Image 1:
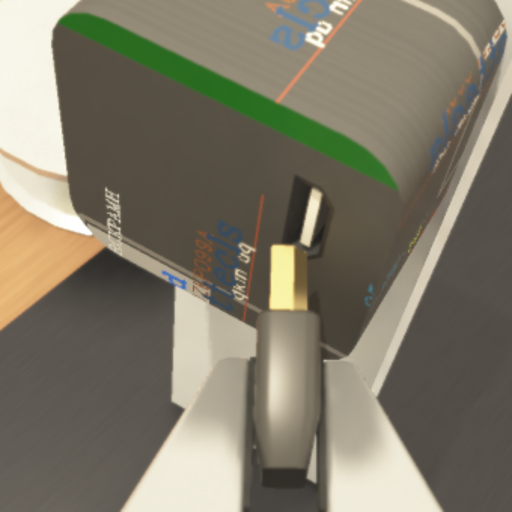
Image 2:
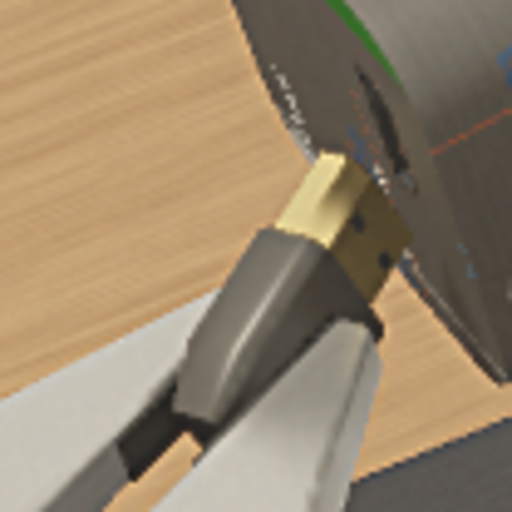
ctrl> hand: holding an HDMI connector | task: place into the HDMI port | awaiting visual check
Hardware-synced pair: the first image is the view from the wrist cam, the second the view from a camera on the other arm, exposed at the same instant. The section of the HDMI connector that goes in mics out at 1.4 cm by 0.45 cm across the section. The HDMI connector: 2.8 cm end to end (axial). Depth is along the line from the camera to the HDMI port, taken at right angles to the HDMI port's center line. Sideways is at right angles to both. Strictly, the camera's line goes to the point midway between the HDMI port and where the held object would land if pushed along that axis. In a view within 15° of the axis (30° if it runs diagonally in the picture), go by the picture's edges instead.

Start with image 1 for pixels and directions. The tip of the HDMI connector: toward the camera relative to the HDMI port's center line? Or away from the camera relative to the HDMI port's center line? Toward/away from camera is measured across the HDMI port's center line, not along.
Away
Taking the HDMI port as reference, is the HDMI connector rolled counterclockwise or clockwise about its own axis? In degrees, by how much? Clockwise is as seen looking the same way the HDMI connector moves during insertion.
3 degrees counterclockwise
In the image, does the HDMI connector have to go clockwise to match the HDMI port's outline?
Yes.
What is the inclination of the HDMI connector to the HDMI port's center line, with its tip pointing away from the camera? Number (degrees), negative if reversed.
-3
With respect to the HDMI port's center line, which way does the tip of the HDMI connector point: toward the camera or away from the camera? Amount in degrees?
3 degrees toward
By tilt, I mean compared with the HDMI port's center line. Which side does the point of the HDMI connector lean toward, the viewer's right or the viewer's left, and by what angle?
The viewer's left, 30°
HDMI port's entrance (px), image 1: [307, 223]
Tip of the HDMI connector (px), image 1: [288, 268]
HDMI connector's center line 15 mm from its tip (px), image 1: [286, 377]
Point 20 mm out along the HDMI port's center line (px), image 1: [227, 338]
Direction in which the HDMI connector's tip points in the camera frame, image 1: [0.02, -0.91, 0.42]
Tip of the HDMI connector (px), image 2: [375, 199]
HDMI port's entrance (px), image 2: [389, 136]
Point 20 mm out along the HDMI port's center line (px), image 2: [191, 244]
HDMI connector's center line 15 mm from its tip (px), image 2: [291, 331]
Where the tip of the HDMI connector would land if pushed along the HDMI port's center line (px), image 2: [405, 182]
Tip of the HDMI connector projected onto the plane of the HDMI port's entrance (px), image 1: [299, 251]
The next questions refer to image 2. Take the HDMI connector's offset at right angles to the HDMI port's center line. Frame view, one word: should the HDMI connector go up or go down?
up
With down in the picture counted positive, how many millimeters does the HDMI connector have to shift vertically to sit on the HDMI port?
-4.4 mm
